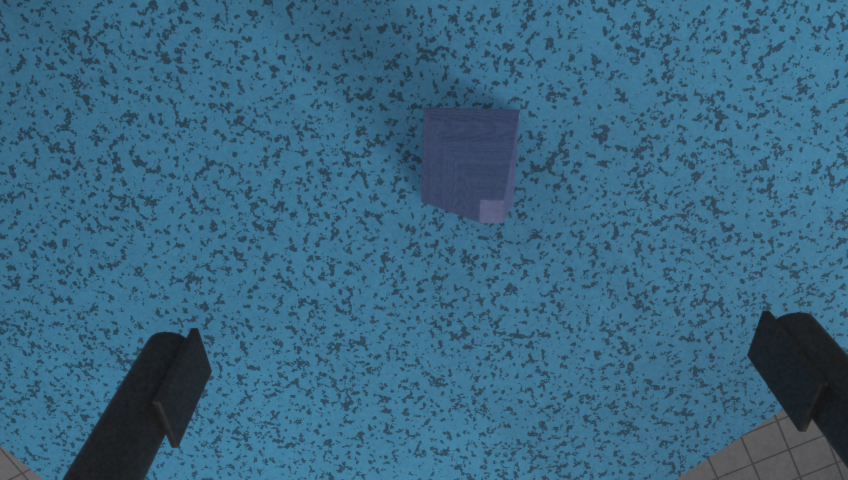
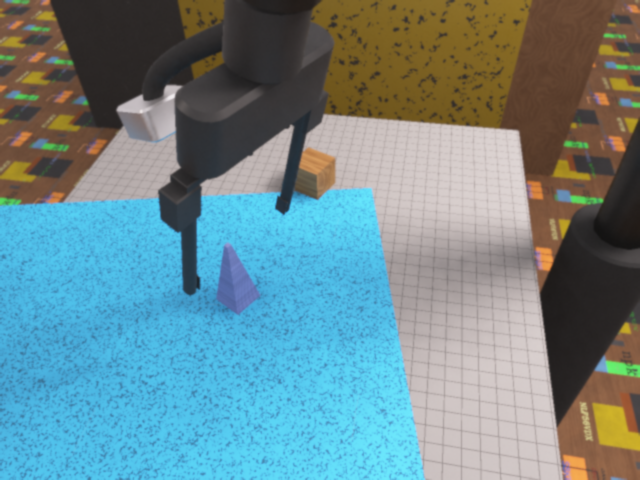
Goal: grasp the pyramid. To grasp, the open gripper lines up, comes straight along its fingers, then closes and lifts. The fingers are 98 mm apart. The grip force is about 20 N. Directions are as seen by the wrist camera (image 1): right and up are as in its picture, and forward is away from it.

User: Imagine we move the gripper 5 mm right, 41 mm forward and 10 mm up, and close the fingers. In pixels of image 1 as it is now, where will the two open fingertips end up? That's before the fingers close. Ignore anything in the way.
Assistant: (286, 280) and (676, 267)

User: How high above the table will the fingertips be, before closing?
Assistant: 41 mm

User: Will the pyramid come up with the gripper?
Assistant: No

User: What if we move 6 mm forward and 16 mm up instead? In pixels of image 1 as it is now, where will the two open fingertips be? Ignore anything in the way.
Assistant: (217, 261) and (735, 243)

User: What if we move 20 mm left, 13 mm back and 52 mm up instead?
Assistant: (44, 39) and (671, 11)

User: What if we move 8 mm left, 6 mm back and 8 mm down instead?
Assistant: (144, 399) and (723, 383)

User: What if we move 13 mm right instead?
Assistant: (275, 349) and (825, 332)

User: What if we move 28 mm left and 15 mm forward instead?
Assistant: (99, 335) and (575, 321)
